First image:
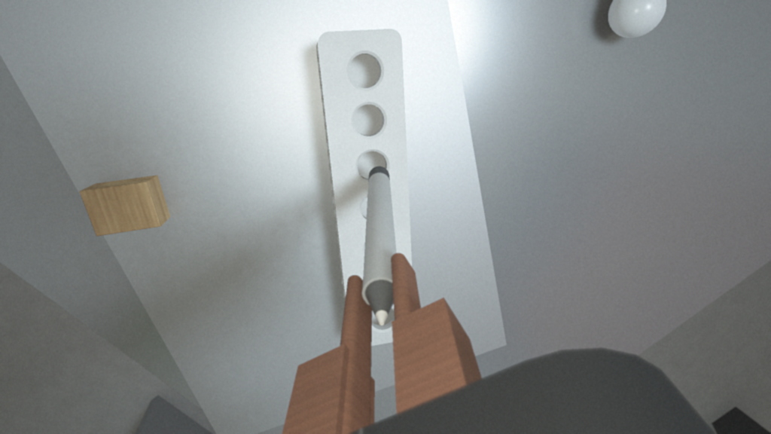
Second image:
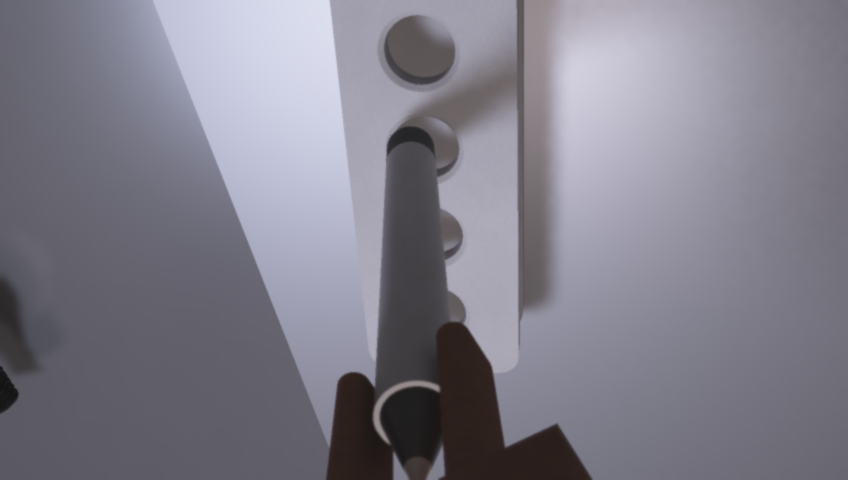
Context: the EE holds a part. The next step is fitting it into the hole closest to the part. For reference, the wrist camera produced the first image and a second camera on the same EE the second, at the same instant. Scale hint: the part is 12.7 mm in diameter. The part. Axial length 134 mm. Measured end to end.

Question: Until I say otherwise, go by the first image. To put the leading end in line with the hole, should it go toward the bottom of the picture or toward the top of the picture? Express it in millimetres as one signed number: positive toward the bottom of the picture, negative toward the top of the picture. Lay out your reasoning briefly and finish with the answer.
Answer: Leading end at [379, 175], hole at [372, 166]
Gap along the axis ≈ 7.6 mm
Pushed straight in, it lands at [376, 172]
Its miss has a component of 6.4 px toward the bottom of the picture
Scale that way ≈ 1.58 px/mm
Offset = 6.4 / 1.58 = 4.1 mm
Answer: -4.1
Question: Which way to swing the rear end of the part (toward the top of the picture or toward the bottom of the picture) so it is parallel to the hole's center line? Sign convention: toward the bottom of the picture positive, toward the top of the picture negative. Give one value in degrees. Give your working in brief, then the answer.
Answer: Leading end at [379, 175]
50 mm back along its center line: [379, 209]
If it were straight, that would be at [397, 198]
The difference has a component of 10.4 px toward the bottom of the picture
At about 1.95 px/mm, that's 10.4 / 1.95 = 5.3 mm
Its rear end leans asin(5.3 / 50) = 6° that way, so its leading end points toward the top of the picture
Answer: -6
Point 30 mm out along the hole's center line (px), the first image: [381, 177]
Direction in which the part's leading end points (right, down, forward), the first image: [-0.02, -0.43, 0.90]
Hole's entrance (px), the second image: [424, 150]
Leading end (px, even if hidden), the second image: [410, 147]
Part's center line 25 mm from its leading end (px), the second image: [411, 182]
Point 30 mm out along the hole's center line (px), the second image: [406, 202]
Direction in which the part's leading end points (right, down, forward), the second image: [-0.02, -0.43, 0.90]
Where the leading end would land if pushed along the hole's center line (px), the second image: [415, 136]
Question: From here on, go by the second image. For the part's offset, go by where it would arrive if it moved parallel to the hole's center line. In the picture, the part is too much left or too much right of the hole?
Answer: Too much left
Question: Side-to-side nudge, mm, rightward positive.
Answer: 3.8 mm
